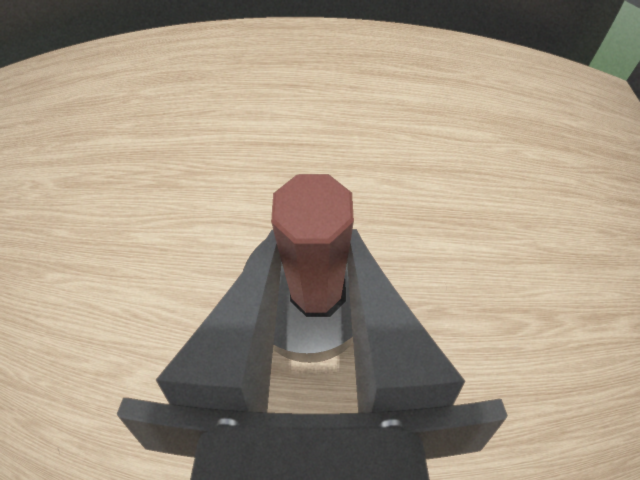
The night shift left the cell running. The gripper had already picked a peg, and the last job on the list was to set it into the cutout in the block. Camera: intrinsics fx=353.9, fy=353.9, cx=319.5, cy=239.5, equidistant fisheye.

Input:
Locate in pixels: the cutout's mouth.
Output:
[318, 290]
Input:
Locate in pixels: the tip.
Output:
[316, 289]
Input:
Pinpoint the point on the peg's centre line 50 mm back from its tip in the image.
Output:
[314, 254]
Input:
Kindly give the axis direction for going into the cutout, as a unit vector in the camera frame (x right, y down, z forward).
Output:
[0.00, 0.44, 0.90]
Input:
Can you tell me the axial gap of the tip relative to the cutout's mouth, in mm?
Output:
0.2 mm
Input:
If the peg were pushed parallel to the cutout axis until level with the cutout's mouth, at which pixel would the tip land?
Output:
[316, 289]
